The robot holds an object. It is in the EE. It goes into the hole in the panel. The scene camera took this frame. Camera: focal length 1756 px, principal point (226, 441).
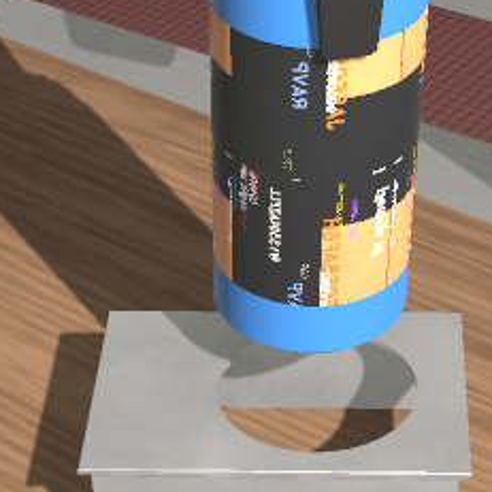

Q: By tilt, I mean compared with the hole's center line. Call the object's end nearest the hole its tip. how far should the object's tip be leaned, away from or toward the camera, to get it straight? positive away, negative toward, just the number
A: -3°
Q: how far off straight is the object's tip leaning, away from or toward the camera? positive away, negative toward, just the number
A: +3°
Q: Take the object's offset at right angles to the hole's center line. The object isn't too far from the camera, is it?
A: Yes, it is.
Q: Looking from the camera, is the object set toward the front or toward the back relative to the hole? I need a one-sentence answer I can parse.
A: It is set toward the back.
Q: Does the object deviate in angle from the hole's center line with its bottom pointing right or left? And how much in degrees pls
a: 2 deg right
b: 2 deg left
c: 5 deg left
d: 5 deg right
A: b
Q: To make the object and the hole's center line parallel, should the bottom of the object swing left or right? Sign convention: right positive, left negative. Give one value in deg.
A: 2
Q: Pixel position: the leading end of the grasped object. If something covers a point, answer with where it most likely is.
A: (309, 296)
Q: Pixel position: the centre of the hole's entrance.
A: (316, 387)
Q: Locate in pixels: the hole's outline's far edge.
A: (316, 328)
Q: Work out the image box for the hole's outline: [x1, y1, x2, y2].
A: [216, 329, 416, 451]
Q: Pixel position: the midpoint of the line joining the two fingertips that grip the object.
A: (320, 4)
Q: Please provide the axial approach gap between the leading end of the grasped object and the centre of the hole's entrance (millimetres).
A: 21.4 mm
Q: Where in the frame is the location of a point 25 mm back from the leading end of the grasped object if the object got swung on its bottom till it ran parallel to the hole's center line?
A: (308, 228)
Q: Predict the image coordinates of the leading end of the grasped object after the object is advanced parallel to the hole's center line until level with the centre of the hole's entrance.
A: (310, 351)
